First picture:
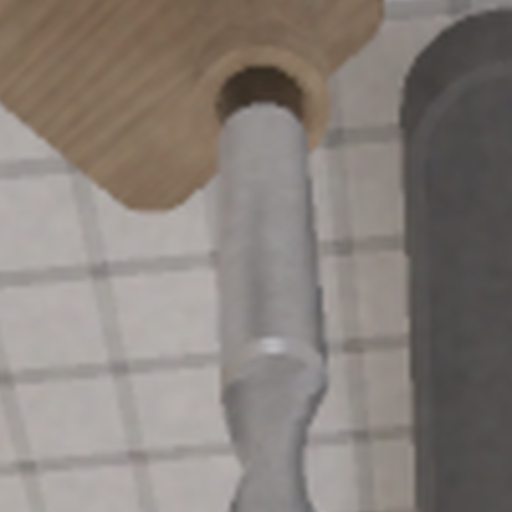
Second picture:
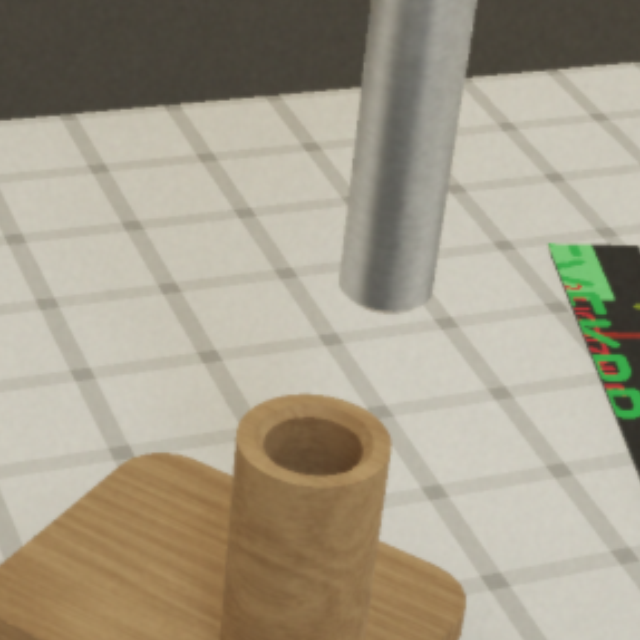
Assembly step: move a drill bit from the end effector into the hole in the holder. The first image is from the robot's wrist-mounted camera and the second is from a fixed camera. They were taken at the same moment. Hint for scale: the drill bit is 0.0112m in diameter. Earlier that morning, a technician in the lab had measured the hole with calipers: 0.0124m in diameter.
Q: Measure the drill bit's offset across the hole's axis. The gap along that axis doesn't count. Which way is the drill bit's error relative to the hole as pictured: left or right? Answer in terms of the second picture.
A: Right
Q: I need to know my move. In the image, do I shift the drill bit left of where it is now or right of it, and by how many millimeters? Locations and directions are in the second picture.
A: Left of it, 6.4 mm
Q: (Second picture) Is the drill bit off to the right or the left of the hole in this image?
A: The right
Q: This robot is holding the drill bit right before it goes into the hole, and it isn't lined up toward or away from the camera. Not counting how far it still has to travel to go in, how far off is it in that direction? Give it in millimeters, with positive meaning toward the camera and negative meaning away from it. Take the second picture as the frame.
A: -2.4 mm
